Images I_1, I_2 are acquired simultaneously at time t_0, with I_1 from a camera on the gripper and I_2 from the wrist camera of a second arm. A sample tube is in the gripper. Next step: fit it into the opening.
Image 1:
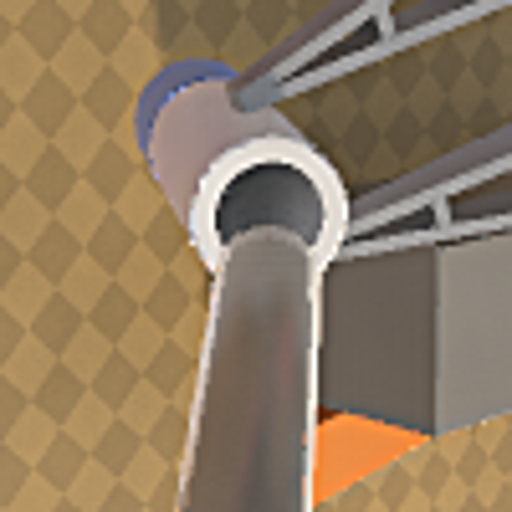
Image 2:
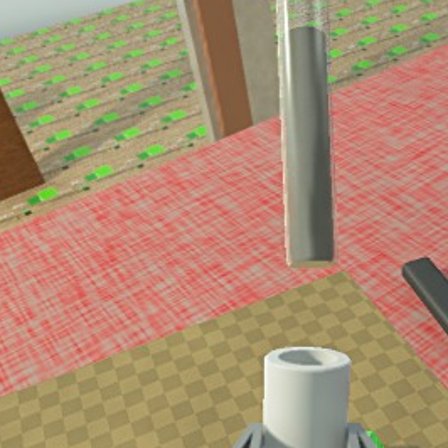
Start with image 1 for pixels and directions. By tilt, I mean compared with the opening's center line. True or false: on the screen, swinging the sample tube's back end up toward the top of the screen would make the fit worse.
False
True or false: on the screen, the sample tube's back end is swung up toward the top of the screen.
False
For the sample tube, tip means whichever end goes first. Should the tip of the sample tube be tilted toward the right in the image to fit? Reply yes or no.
no
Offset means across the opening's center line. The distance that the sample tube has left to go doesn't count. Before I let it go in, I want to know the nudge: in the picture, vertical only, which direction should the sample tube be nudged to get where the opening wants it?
Up
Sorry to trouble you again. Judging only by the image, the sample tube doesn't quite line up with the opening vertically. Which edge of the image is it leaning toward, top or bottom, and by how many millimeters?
Bottom, 1.0 mm
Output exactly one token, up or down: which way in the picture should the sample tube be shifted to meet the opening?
up
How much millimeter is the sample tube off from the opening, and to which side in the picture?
3.9 mm to the left
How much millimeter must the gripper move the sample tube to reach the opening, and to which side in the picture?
3.9 mm to the right
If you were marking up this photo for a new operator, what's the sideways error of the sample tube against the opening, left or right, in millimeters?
Left, 3.9 mm
